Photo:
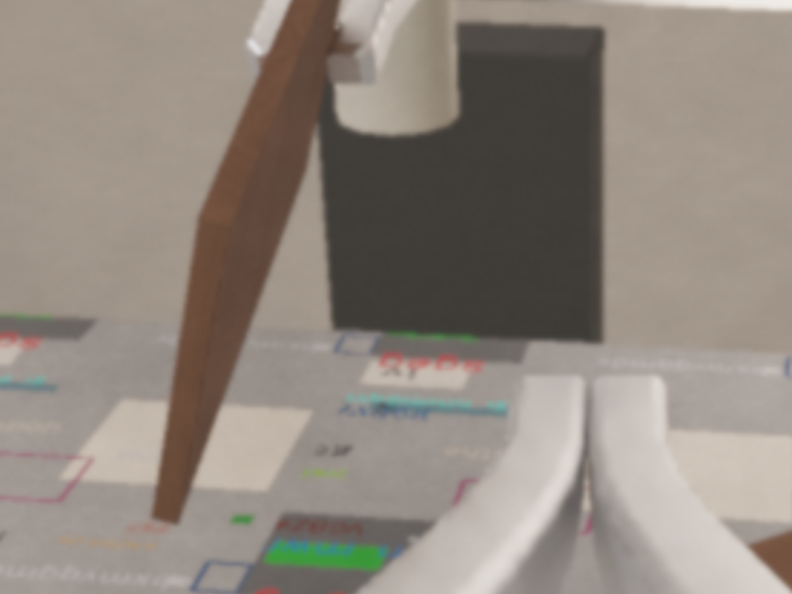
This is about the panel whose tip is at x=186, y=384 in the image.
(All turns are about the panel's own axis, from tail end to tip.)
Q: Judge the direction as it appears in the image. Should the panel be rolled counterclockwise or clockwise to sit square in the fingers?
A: counterclockwise
